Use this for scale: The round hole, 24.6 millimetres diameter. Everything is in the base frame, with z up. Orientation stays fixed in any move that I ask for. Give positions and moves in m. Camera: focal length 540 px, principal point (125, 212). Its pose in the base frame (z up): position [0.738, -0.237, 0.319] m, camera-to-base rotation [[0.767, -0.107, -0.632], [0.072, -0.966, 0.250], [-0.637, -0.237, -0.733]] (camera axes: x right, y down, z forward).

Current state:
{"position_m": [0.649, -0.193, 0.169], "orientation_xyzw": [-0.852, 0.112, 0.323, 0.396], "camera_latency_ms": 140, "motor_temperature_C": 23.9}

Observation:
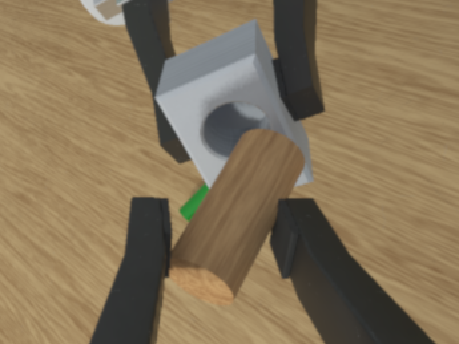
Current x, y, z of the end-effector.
[0.649, -0.193, 0.169]
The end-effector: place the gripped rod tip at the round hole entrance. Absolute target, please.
[0.636, -0.182, 0.170]
